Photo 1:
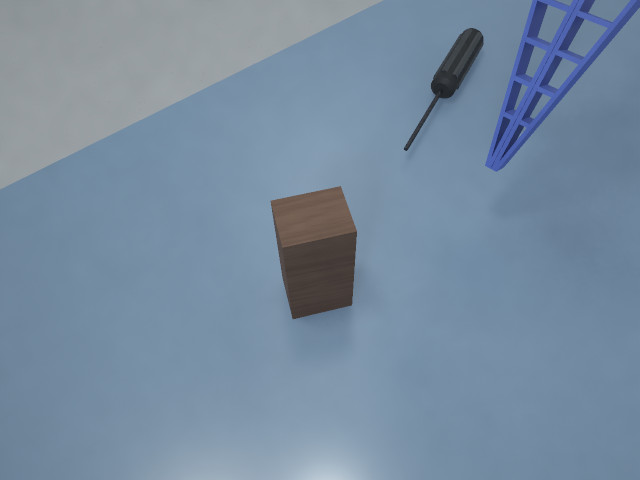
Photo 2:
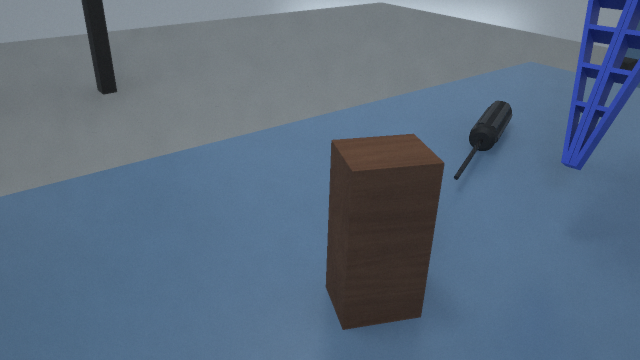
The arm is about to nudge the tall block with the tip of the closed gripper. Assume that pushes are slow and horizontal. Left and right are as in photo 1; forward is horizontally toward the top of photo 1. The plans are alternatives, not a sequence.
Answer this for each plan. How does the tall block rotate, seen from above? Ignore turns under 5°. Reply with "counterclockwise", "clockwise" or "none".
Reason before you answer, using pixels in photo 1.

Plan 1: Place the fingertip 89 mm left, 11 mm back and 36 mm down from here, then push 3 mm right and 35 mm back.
Center of mass: (314, 257)
Path: (339, 221) to (346, 269)
Looking along the push, its line passes 18 mm left of the center of mass.
Pushing on the left turns it clockwise.
Answer: clockwise

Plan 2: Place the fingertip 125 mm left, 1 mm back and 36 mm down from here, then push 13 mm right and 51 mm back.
Center of mass: (314, 257)
Path: (281, 209) to (300, 278)
Looking along the push, its line passes 8 mm right of the center of mass.
Pushing on the right turns it counterclockwise.
Answer: counterclockwise

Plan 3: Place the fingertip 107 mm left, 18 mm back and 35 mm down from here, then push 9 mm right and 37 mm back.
Center of mass: (314, 257)
Path: (309, 228) to (325, 281)
Looking along the push, its line passes 6 mm left of the center of mass.
Pushing on the left turns it clockwise.
Answer: clockwise
